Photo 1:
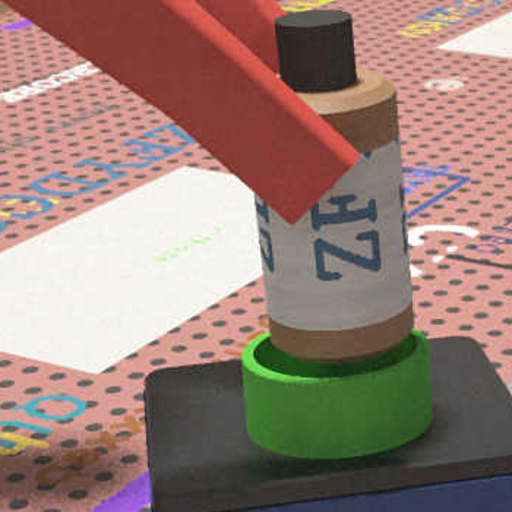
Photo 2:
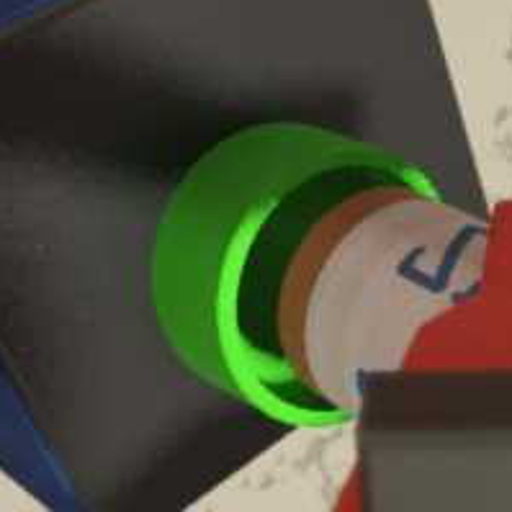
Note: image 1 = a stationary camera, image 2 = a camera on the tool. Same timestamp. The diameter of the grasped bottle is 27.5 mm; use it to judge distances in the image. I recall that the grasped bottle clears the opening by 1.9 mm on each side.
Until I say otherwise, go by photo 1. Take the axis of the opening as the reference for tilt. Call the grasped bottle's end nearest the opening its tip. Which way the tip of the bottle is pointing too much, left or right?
It points too much to the right.

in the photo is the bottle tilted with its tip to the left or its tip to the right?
right

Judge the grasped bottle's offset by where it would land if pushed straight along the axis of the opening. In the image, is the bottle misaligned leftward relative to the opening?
No

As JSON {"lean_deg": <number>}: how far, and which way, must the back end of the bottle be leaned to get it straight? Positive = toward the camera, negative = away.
{"lean_deg": -3}

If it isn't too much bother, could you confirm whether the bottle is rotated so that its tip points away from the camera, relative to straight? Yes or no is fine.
Yes
